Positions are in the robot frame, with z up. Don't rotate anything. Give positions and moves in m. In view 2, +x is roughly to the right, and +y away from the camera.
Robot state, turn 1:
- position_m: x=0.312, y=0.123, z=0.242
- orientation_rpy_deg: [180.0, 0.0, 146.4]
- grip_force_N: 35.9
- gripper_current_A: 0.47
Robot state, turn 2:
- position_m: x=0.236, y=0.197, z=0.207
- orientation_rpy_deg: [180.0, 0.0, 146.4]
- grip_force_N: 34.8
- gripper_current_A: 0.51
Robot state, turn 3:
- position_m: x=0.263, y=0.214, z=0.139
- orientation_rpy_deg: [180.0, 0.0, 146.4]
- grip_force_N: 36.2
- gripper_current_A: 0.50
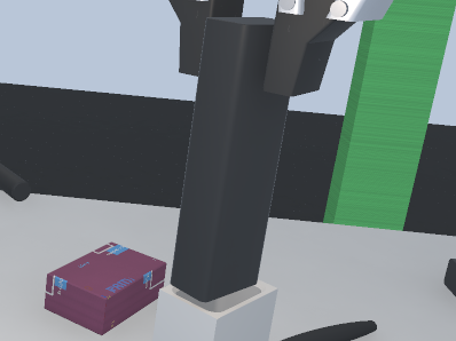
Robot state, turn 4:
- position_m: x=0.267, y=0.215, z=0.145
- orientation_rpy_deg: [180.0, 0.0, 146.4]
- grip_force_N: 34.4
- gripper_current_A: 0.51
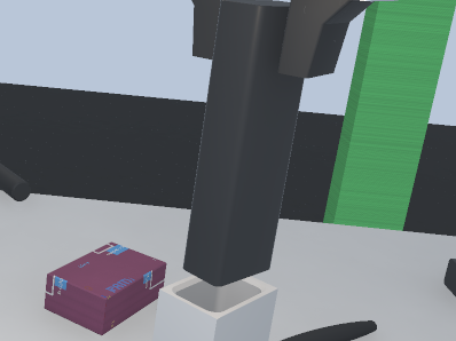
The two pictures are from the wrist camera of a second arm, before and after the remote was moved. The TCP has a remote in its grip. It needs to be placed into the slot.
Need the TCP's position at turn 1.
x=0.312, y=0.123, z=0.242
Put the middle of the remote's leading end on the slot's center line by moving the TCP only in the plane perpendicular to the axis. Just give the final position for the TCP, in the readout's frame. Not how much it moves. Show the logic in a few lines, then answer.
Now at x=0.267, y=0.215, z=0.145
Move by x=-0.001, y=0.004, z=0.000
x: 0.267 - 0.001 = 0.266
y: 0.215 + 0.004 = 0.219
z: 0.145 + 0.000 = 0.145
Answer: x=0.266, y=0.219, z=0.145
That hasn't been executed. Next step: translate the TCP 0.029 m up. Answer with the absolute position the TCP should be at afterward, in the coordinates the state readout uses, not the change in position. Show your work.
Now at x=0.267, y=0.215, z=0.145
Move by x=0.000, y=0.000, z=0.029
x: 0.267 + 0.000 = 0.267
y: 0.215 + 0.000 = 0.215
z: 0.145 + 0.029 = 0.174
Answer: x=0.267, y=0.215, z=0.174
